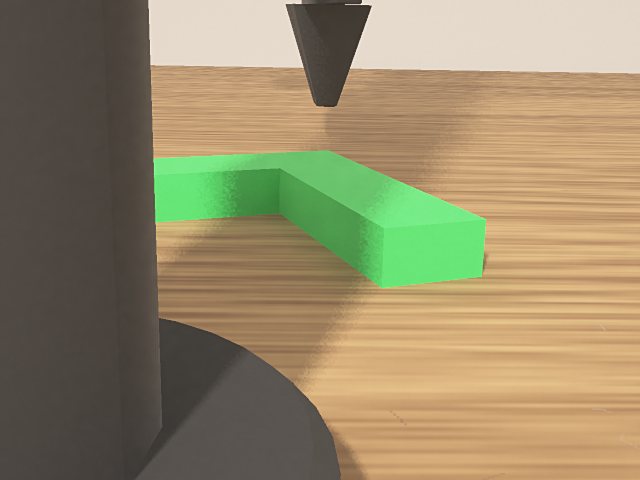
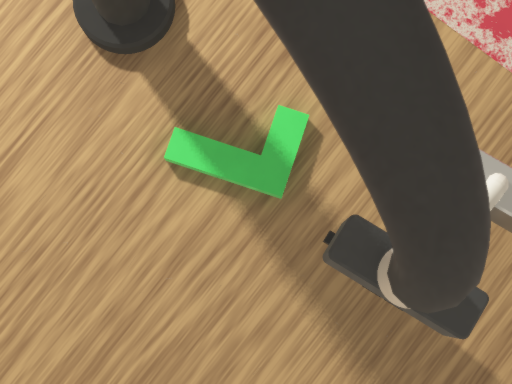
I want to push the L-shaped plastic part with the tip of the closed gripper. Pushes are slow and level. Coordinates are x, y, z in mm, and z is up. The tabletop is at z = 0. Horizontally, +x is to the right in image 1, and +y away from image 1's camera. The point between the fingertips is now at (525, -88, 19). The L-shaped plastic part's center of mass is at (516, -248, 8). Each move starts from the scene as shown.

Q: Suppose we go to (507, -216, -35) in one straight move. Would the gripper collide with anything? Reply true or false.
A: true

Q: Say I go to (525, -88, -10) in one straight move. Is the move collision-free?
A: No

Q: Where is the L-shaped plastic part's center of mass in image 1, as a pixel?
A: (300, 198)

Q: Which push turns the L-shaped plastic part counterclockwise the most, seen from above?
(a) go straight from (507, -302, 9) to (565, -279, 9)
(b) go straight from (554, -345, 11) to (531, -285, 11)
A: (a)

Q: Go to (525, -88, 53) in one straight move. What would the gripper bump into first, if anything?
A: Nothing

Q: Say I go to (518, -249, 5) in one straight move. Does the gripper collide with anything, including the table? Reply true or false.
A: true

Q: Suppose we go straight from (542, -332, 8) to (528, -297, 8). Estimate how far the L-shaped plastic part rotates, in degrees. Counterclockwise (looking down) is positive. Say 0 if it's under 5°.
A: 0

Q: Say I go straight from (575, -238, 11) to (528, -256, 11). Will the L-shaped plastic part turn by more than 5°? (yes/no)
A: yes

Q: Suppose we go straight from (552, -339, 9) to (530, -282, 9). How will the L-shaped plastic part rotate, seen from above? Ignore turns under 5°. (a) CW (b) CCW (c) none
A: c

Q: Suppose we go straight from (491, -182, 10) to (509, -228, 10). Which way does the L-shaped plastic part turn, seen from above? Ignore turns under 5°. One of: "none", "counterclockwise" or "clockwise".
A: none

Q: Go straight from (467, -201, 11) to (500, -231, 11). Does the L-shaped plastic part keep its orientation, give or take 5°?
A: Yes.
